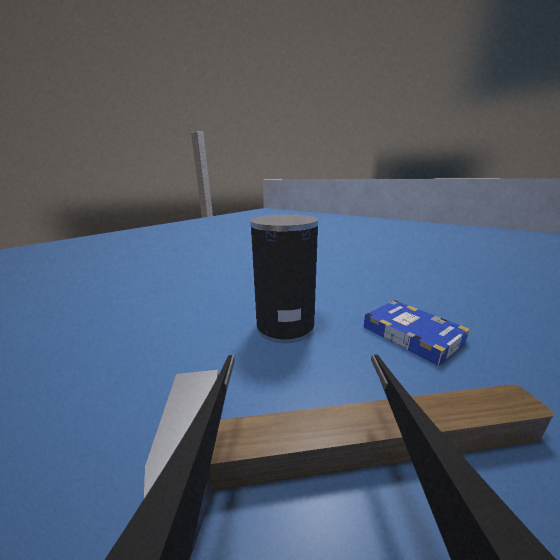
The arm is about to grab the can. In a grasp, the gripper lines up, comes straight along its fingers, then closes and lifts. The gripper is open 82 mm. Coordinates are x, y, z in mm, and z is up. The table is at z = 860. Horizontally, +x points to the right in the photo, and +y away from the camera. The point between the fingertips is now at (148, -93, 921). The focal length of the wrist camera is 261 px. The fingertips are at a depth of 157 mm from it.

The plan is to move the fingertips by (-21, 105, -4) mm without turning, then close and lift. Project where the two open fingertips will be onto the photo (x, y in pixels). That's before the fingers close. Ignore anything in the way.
(230, 291) and (314, 290)

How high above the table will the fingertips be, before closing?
57 mm

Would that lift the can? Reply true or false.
false

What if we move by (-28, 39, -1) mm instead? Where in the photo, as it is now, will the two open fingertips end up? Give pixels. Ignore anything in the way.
(205, 325) and (316, 324)

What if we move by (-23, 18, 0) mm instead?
(204, 340) and (327, 340)

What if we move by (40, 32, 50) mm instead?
(297, 260) and (426, 259)
